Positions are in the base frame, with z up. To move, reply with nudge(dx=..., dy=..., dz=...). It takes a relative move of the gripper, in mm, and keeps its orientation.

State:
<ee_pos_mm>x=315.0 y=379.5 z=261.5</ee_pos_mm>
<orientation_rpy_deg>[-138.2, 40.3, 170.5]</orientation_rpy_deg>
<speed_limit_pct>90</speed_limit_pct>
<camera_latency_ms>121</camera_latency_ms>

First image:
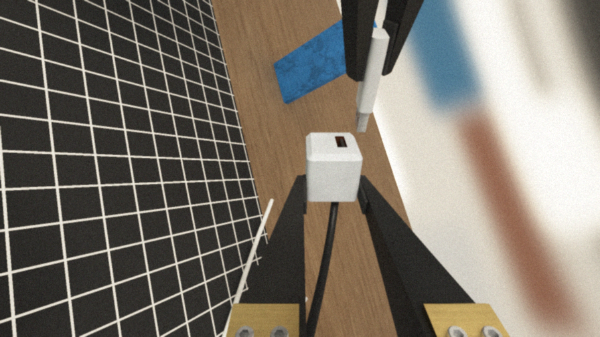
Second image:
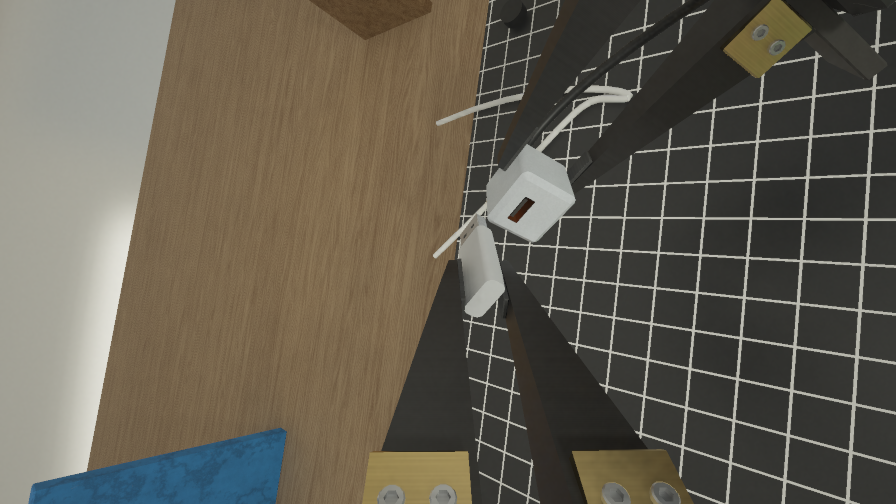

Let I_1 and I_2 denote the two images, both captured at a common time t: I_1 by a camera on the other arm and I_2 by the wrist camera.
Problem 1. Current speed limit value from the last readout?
90%
